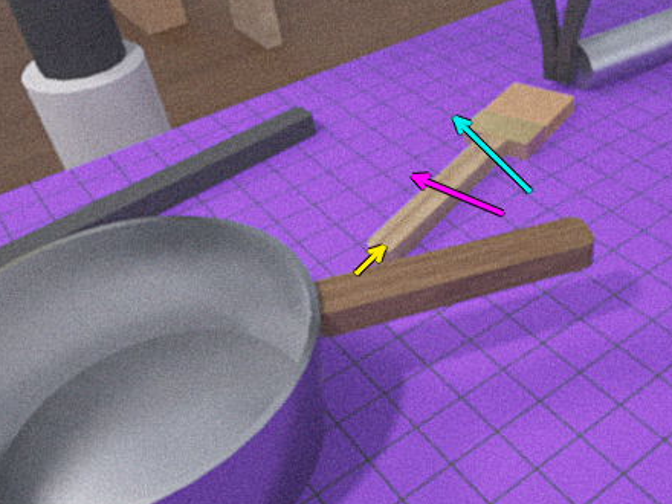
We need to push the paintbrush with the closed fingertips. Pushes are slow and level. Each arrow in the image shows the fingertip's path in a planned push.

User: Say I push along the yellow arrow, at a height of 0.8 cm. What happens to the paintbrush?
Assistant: It slides along with almost no turn.
